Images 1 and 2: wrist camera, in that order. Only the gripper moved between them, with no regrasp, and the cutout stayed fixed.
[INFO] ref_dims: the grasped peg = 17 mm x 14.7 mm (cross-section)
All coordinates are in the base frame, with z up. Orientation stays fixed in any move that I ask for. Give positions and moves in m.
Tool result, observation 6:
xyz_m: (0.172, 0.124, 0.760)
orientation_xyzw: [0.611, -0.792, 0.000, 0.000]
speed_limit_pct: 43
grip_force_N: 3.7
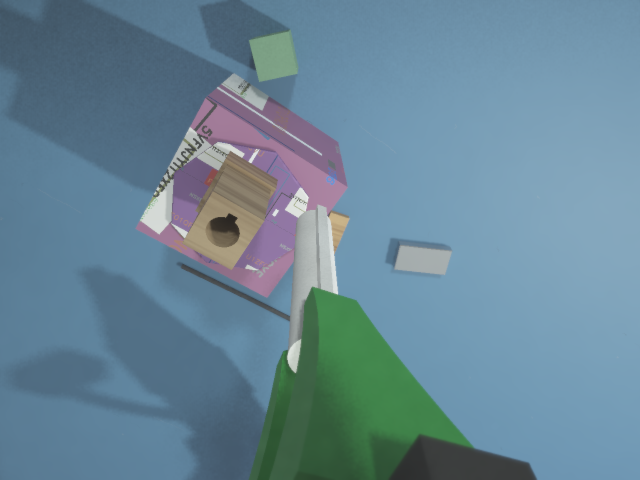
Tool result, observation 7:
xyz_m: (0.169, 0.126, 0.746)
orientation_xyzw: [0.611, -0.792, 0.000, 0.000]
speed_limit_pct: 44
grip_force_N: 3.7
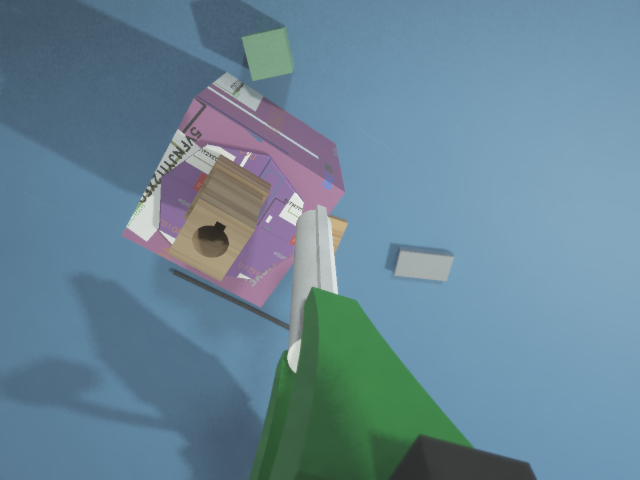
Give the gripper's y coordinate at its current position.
0.126

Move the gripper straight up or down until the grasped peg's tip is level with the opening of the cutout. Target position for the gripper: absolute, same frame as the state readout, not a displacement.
(0.169, 0.126, 0.745)

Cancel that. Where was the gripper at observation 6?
(0.172, 0.124, 0.760)
